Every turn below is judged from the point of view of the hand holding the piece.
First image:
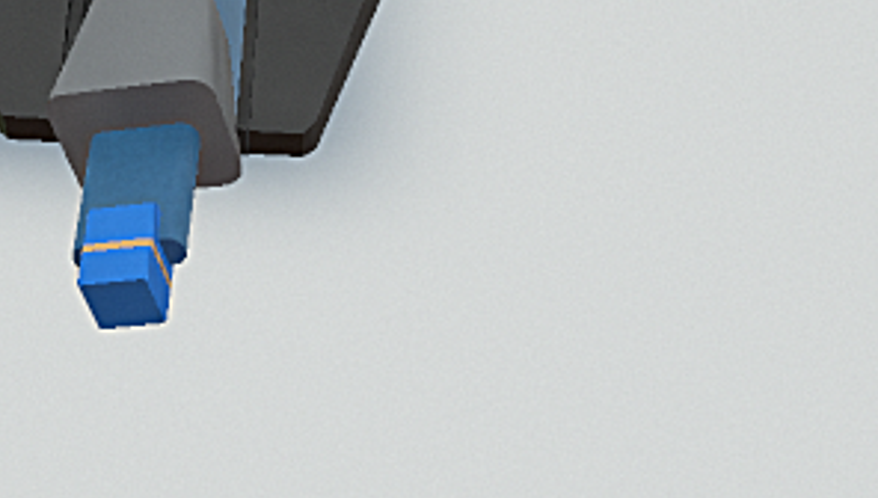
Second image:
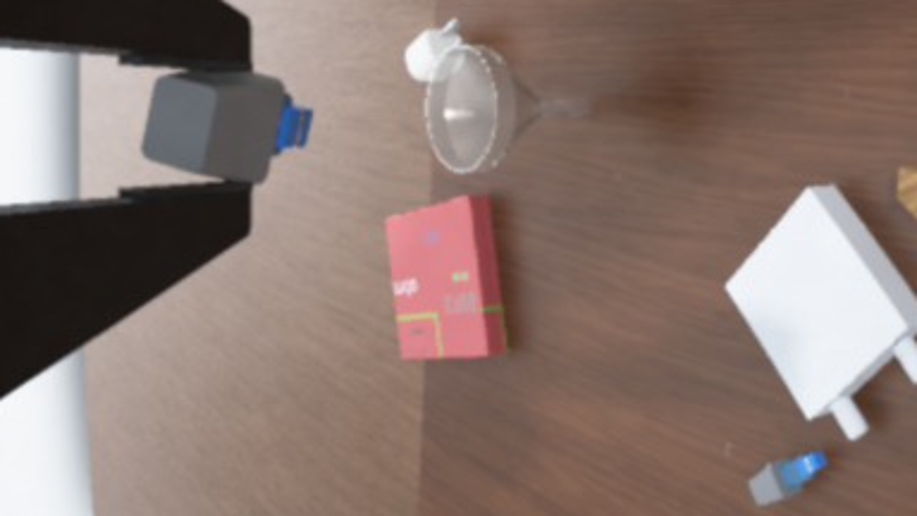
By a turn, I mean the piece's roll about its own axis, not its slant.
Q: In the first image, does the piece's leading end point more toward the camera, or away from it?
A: Toward
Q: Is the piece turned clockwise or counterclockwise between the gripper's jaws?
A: Clockwise
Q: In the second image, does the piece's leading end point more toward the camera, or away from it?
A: Away
